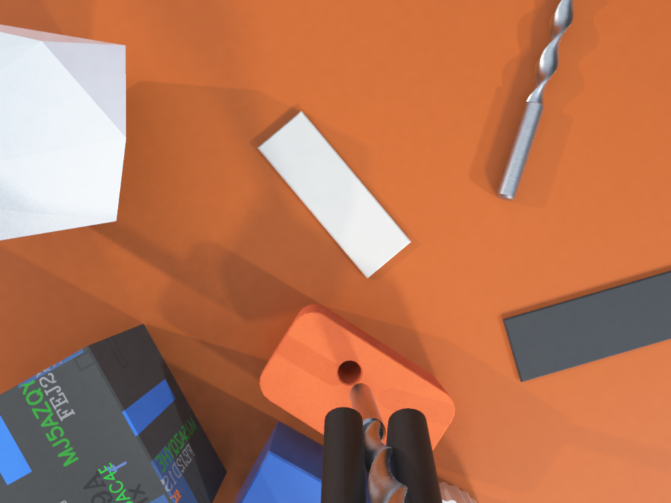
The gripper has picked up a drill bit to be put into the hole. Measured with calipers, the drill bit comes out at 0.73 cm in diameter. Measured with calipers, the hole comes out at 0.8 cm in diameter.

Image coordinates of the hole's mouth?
(349, 372)
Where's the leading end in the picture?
(360, 393)
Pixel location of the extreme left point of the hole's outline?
(337, 374)
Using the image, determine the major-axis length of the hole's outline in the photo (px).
24
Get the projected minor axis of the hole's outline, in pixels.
24
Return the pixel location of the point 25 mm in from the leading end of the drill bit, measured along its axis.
(367, 418)
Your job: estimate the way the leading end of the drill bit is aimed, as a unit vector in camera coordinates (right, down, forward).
[-0.02, 0.02, 1.00]
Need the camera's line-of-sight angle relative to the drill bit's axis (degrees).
16
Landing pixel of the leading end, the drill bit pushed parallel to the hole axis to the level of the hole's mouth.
(359, 389)
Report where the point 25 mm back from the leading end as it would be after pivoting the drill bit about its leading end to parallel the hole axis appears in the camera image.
(365, 421)
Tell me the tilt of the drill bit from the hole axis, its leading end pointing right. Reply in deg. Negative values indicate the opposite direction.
-1
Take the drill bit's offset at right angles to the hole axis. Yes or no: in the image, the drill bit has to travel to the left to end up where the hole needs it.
Yes
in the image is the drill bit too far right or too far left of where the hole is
too far right
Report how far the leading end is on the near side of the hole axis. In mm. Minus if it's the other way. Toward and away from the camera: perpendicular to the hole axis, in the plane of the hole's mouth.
-6.3
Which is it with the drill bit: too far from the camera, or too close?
Too far from the camera, 6.3 mm.
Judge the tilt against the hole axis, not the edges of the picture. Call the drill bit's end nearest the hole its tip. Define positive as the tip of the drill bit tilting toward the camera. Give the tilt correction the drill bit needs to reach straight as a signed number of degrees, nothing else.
2
